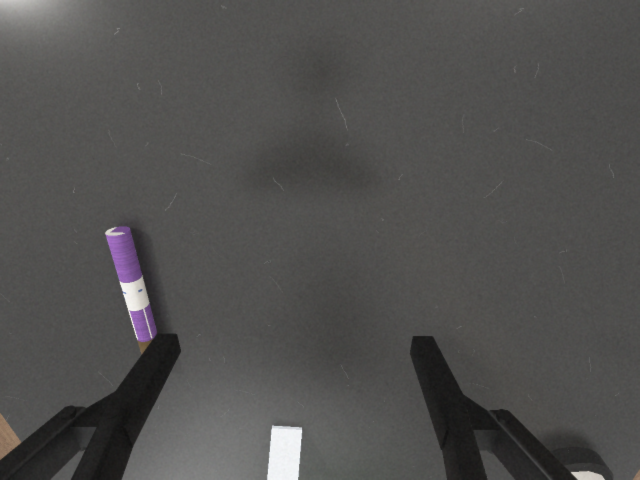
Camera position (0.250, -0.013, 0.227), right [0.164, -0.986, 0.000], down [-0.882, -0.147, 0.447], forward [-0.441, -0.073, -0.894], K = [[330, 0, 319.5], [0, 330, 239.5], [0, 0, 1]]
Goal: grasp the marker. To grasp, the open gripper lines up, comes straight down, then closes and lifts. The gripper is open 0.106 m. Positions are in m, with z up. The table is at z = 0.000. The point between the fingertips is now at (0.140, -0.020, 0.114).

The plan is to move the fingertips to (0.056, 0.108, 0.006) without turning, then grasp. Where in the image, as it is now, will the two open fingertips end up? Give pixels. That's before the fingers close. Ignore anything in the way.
(75, 304) and (202, 306)

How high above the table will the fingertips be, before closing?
0.006 m

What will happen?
It's held firmly, and lifts cleanly.

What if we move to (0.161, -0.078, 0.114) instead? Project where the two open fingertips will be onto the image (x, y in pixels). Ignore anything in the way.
(311, 323) and (550, 325)

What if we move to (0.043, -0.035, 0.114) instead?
(208, 468) and (388, 469)

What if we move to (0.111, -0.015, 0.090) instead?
(188, 348) and (378, 350)

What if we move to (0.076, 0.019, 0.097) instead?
(124, 395) and (307, 397)

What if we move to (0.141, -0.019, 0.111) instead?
(180, 336) and (408, 338)

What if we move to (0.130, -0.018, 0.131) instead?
(159, 390) and (410, 392)

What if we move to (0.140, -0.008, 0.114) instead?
(152, 339) and (385, 341)

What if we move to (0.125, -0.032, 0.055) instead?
(234, 296) and (400, 297)
